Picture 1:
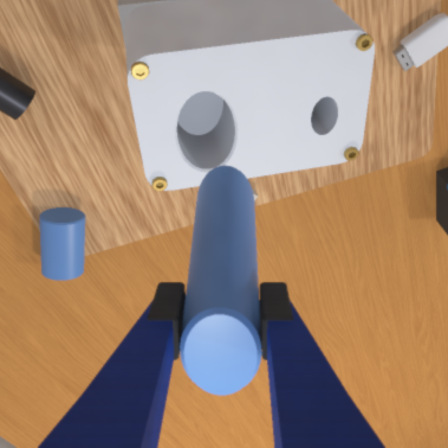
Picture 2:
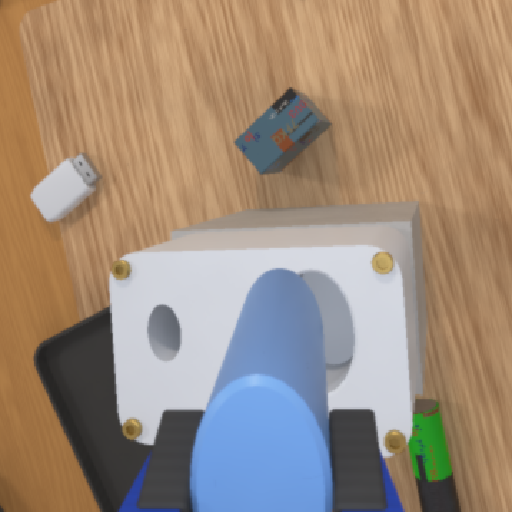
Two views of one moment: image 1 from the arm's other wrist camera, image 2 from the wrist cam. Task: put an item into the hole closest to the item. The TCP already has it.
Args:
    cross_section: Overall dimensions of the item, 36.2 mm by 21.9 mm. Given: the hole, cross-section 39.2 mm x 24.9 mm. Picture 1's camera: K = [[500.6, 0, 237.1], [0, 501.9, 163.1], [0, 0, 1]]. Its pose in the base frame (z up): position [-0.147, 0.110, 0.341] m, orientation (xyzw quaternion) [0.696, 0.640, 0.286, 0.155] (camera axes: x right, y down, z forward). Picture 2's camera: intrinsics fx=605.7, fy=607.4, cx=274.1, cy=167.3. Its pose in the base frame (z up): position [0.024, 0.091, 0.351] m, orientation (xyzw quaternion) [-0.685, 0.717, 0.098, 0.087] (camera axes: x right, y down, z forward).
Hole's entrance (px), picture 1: (206, 133)
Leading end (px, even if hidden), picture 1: (225, 203)
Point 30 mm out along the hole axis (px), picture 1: (218, 176)
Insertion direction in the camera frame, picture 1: [-0.20, -0.58, 0.79]
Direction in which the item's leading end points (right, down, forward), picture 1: [0.00, -0.54, 0.84]
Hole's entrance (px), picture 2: (314, 333)
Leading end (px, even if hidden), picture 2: (281, 334)
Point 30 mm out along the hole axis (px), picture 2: (293, 365)
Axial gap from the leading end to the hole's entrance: 34.9 mm
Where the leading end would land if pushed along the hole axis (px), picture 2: (308, 303)
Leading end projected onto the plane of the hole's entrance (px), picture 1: (211, 151)
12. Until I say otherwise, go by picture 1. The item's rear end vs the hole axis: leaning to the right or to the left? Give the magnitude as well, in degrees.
10° left
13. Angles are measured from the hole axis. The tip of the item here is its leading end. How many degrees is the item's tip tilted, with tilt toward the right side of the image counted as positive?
10°
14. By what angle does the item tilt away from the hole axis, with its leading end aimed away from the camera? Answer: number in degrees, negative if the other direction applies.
6
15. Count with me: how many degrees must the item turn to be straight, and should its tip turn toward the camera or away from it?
6 degrees, toward the camera.
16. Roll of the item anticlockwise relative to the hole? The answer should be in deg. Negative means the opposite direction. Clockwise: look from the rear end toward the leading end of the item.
-3
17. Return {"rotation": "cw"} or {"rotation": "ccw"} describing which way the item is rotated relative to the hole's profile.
{"rotation": "cw"}
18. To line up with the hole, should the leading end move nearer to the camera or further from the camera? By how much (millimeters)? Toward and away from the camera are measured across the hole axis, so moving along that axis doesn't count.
9.8 mm nearer
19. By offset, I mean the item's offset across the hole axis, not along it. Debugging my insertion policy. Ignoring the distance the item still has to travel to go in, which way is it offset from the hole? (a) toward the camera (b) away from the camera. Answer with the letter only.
b
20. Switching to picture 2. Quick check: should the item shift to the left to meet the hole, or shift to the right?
It should shift to the right.
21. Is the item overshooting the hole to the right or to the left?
left
